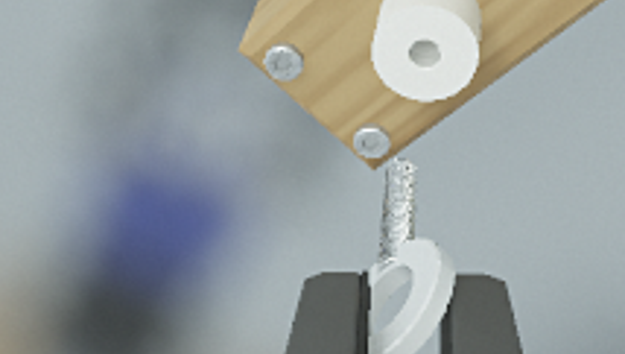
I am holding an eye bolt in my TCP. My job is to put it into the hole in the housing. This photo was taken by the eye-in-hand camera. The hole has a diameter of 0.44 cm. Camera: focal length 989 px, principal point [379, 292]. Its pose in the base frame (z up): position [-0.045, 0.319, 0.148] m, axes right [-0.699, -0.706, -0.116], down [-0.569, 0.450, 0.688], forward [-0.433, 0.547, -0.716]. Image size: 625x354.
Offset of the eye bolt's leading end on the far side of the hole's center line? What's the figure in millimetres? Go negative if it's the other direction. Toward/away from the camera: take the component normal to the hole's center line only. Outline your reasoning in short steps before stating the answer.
Tip at [401, 171], hole at [424, 54]
Gap along the axis ≈ 24.5 mm
Pushed straight in, it lands at [419, 65]
Its miss has a component of 11.3 px away from the camera
Scale that way ≈ 6.36 px/mm
Offset = 11.3 / 6.36 = 1.8 mm
Answer: 1.8
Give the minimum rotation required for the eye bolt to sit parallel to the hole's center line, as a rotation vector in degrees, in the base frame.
[-3, 2, 0]
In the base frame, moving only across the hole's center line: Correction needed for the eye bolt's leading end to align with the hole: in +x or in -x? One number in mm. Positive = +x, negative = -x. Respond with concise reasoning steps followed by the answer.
Move right ≈ 0.5 mm, along [-0.78, -0.63, 0.00]
Move away from the camera ≈ -1.8 mm, along [-0.63, 0.78, 0.00]
x: 0.5 × -0.78 + -1.8 × -0.63 = 0.7 mm
Answer: 0.7
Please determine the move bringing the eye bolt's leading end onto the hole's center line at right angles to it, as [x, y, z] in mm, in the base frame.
[0.7, -1.7, 0.0]
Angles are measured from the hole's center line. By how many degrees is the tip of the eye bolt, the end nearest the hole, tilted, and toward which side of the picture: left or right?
4° to the left
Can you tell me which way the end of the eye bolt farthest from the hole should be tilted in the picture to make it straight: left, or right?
Left
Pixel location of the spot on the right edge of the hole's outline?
[440, 57]
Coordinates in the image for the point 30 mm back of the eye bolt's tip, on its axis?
[390, 350]
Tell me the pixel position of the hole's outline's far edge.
[422, 68]
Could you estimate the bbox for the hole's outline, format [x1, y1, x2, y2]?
[409, 40, 440, 68]
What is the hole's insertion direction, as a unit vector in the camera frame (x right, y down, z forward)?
[0.12, -0.69, 0.72]
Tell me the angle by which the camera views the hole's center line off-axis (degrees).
31 degrees
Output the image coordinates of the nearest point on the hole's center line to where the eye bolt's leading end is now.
[407, 160]
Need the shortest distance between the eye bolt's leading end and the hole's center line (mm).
1.9 mm
